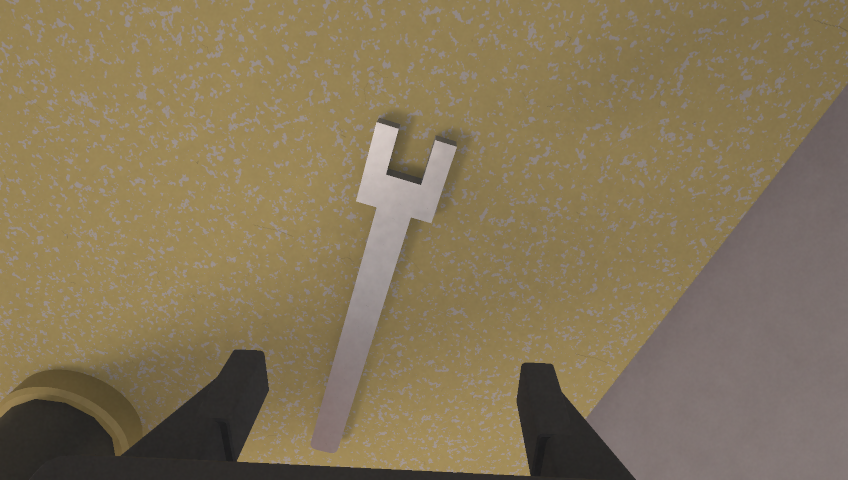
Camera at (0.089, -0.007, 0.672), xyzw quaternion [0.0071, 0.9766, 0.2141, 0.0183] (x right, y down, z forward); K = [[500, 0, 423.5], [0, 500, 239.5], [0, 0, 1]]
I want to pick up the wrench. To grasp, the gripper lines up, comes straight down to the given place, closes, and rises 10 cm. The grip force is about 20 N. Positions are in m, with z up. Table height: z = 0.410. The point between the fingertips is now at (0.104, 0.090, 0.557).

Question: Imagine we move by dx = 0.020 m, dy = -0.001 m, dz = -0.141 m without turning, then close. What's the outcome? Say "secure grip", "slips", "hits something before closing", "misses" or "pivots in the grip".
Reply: pivots in the grip
